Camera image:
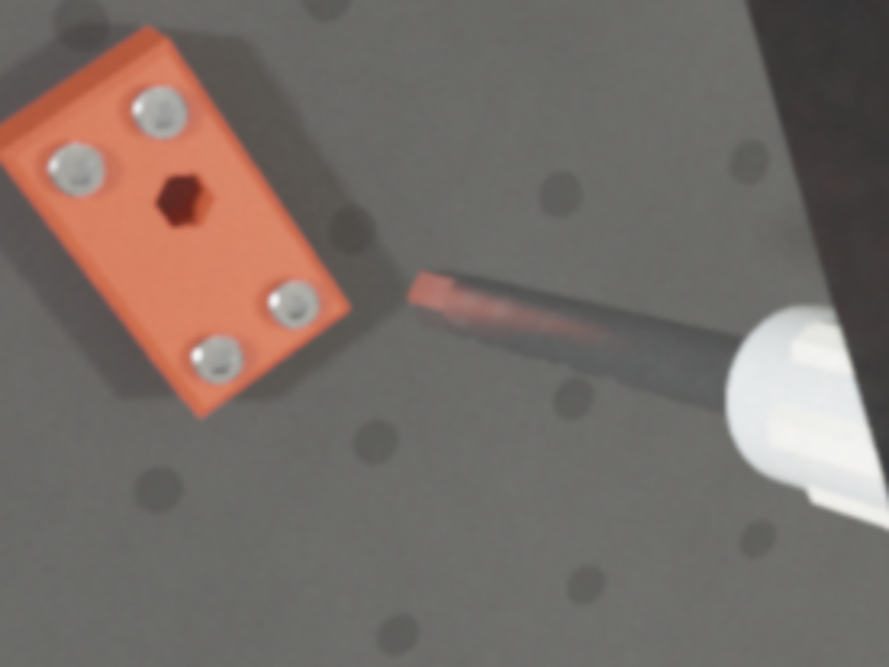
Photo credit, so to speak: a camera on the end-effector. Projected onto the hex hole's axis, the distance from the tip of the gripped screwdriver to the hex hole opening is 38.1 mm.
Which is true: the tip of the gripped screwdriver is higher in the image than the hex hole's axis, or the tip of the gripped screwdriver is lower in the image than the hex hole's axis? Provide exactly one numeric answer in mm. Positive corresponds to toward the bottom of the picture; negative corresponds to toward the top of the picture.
2.9
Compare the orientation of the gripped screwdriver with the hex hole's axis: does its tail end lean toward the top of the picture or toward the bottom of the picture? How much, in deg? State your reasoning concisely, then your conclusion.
Leading end at [434, 297]
50 mm back along its center line: [661, 357]
If it were straight, that would be at [662, 460]
The difference has a component of 99.0 px toward the top of the picture
At about 11.09 px/mm, that's 99.0 / 11.09 = 8.9 mm
Its tail end leans asin(8.9 / 50) = 10° that way, so its leading end points toward the bottom of the picture
Final answer: 10 deg up
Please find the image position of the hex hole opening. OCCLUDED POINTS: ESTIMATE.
[184, 200]
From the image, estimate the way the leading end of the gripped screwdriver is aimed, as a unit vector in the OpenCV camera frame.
[-0.53, -0.23, 0.82]
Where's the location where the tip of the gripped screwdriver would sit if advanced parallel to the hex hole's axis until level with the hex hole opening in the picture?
[307, 206]
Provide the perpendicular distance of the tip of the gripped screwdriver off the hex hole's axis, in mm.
14.3
